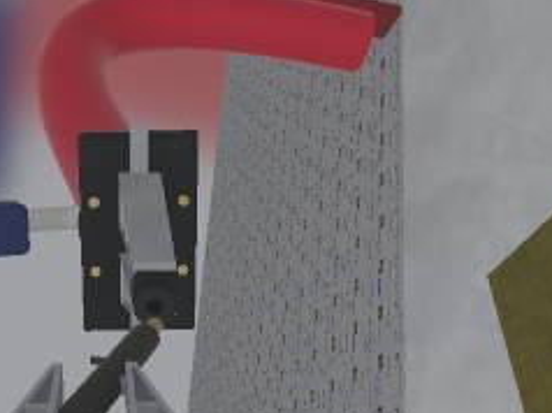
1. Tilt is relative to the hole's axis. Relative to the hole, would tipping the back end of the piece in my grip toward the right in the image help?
Yes
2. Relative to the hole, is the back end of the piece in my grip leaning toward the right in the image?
No
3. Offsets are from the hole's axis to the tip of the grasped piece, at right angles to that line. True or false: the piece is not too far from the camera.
False
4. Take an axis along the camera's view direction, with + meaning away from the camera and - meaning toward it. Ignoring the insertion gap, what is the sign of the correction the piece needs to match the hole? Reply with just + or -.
-
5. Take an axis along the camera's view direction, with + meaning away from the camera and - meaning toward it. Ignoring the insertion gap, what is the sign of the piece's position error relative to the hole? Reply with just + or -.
+
